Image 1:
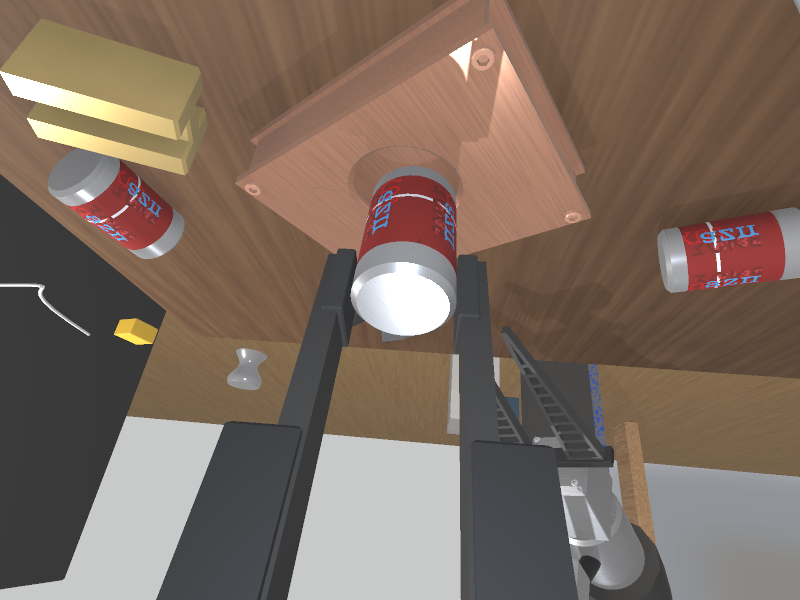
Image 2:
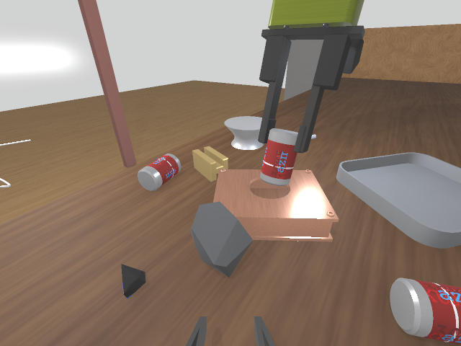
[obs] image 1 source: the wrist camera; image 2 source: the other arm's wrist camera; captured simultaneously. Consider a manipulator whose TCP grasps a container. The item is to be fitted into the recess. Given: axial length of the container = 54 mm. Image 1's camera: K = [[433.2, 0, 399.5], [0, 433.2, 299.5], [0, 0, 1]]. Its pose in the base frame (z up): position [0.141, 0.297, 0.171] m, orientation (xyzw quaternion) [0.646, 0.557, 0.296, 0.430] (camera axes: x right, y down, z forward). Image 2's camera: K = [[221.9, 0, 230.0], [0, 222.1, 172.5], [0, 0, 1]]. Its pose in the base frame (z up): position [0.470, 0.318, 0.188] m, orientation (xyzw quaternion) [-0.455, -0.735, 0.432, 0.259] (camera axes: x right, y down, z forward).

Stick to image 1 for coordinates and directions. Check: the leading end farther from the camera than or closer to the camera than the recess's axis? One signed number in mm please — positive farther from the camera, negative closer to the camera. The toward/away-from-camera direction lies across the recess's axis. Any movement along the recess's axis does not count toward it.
-3.1
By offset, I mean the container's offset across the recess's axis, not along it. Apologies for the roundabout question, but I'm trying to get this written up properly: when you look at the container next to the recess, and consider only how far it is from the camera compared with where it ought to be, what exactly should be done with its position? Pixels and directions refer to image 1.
Move it farther from the camera
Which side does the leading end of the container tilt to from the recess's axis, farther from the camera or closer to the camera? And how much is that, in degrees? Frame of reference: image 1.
15° farther
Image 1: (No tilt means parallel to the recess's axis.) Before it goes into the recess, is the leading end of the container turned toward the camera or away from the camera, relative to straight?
away
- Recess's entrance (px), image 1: (405, 190)
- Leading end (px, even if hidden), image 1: (414, 201)
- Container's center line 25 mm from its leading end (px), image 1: (409, 243)
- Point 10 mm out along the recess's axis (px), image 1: (402, 210)
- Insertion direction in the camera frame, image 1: [0.10, -0.88, 0.46]
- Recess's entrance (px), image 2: (269, 186)
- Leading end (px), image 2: (274, 181)
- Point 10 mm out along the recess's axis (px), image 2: (269, 178)
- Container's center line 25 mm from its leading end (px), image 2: (279, 158)
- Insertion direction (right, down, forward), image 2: [0.01, 0.87, 0.49]
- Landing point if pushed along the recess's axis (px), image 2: (273, 186)
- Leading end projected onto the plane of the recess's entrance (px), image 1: (415, 186)
